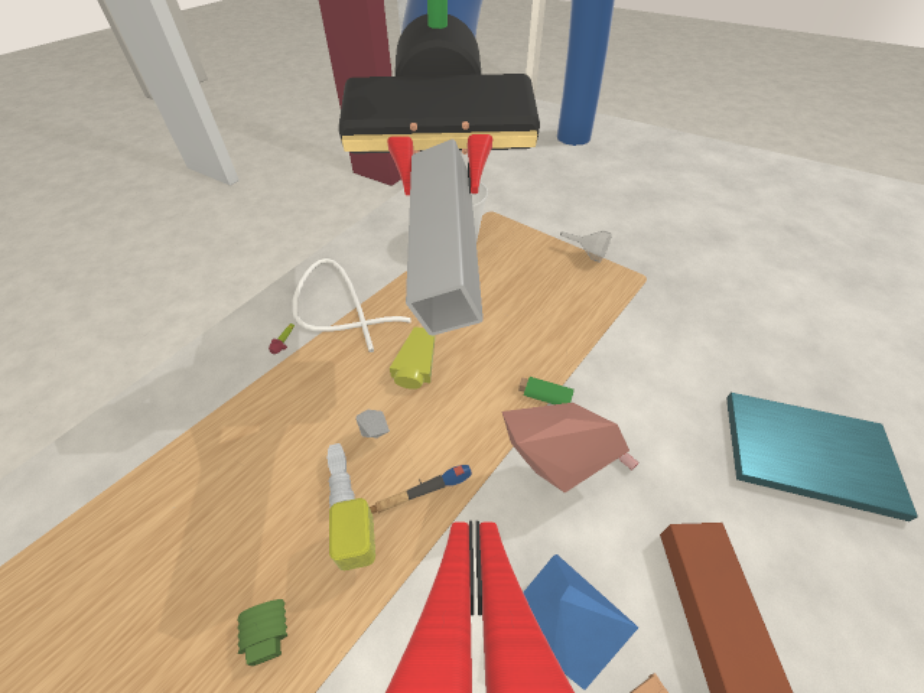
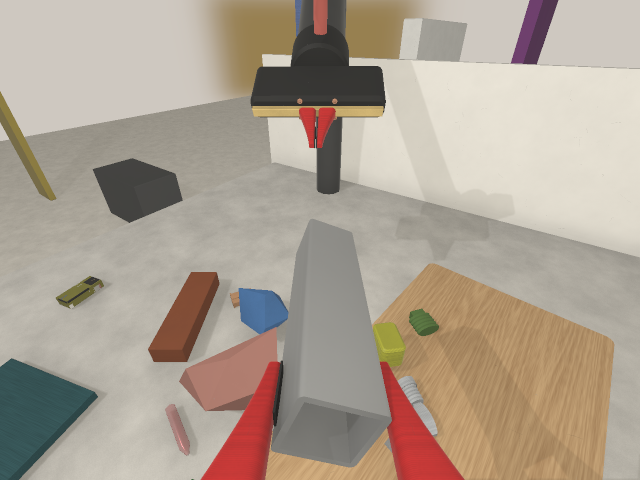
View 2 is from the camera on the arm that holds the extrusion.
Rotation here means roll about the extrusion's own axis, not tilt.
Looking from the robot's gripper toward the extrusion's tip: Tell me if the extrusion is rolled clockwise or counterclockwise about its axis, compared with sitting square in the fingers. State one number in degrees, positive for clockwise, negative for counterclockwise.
21
